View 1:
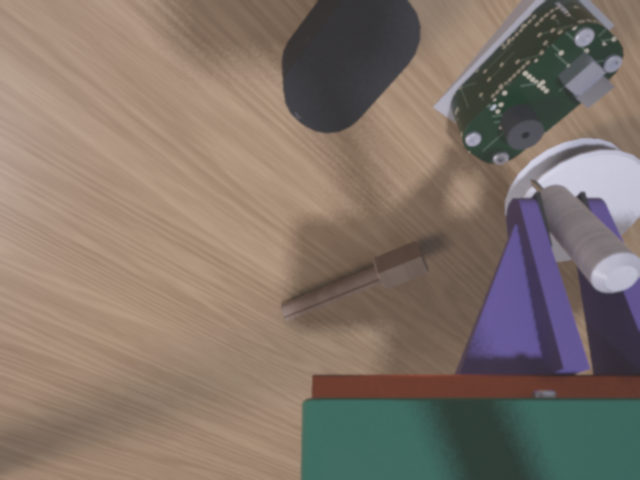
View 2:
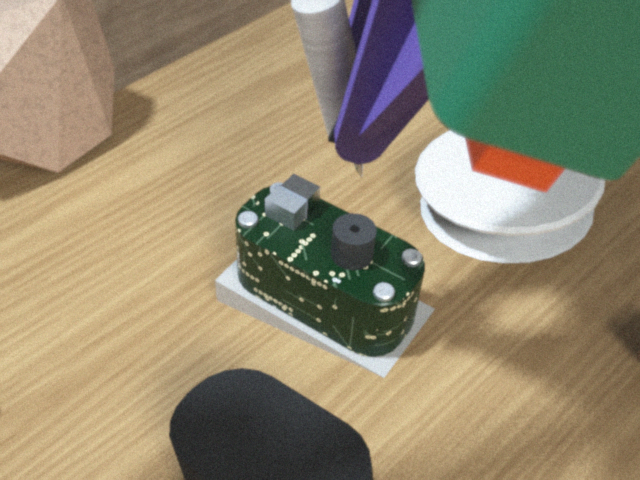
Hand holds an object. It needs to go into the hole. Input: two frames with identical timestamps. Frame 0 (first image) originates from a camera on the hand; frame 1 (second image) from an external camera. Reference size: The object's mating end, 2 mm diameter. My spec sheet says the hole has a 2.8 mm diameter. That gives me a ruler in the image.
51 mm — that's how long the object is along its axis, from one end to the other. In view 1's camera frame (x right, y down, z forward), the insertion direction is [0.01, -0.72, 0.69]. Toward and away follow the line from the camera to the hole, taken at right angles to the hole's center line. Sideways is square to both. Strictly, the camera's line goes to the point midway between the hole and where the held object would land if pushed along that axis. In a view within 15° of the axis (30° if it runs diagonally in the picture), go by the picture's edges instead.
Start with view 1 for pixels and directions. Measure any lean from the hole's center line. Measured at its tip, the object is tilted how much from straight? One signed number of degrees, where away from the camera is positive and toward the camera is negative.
+12°

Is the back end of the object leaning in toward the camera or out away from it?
toward

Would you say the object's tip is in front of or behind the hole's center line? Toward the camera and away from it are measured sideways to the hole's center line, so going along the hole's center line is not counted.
In front

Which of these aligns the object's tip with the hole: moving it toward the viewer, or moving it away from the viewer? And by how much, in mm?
3.6 mm away

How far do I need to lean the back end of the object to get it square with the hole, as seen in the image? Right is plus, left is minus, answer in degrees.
-9°

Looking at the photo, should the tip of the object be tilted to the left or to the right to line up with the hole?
To the right.

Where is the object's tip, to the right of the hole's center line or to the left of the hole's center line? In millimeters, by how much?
4.3 mm left

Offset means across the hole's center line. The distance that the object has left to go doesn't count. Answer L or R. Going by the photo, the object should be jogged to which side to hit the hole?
R

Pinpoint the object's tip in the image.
(530, 179)

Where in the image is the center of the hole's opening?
(525, 135)

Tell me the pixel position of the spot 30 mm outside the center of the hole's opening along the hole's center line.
(555, 193)

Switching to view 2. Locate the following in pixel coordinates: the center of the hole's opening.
(354, 228)

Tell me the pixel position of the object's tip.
(361, 176)

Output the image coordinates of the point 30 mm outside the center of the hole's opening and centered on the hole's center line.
(364, 143)

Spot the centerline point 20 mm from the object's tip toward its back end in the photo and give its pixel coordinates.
(345, 112)

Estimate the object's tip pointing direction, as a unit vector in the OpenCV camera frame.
[0.22, 0.66, 0.72]

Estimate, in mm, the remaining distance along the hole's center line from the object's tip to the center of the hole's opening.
24.2 mm

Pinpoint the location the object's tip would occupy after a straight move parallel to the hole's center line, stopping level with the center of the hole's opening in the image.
(354, 244)

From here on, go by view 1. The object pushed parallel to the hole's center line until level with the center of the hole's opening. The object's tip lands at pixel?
(509, 134)

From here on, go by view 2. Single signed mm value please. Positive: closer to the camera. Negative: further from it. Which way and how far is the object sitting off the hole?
5.6

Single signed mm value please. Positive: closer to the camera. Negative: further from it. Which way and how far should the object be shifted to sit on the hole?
-5.6
